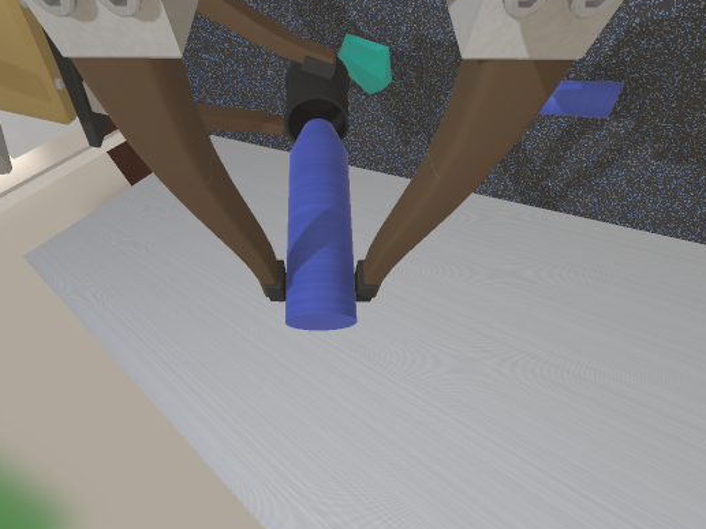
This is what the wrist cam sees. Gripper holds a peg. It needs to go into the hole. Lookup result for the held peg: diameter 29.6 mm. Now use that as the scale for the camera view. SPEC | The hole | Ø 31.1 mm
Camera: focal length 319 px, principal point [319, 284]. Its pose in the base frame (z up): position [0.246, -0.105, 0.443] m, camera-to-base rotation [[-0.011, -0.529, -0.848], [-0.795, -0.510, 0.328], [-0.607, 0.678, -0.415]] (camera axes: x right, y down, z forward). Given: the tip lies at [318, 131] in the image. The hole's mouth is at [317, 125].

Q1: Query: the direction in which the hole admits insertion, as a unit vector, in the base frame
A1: [0.16, 0.60, -0.79]

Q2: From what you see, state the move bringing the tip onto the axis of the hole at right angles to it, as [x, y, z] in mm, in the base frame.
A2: [0.2, 0.5, 0.4]

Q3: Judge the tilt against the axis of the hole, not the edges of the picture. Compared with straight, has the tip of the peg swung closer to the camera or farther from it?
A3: closer

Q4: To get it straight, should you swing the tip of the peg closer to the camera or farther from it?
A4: farther
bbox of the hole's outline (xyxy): [288, 98, 346, 148]
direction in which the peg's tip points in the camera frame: [-0.01, -0.94, 0.35]
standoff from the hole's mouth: 4.0 mm
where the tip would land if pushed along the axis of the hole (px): [318, 126]
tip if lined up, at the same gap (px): [317, 131]
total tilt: 3 deg
